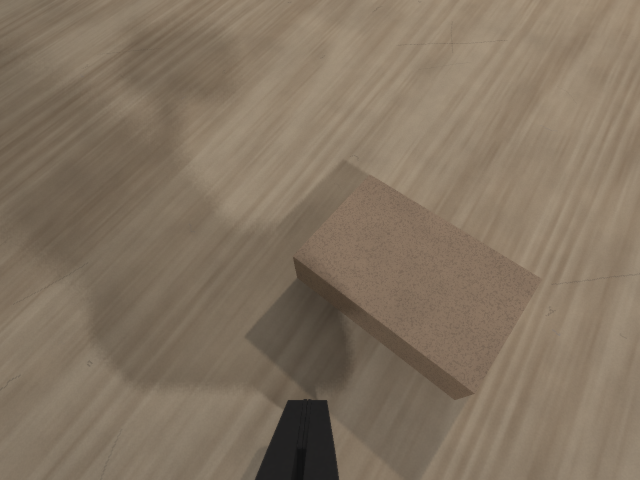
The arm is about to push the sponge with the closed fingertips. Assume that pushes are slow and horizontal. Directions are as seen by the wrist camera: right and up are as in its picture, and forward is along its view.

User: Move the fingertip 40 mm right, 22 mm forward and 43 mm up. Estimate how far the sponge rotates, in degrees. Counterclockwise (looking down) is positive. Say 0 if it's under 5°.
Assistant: 0

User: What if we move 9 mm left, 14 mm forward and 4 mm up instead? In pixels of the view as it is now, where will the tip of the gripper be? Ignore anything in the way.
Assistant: [291, 391]

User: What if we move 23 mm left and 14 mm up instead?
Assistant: [255, 382]
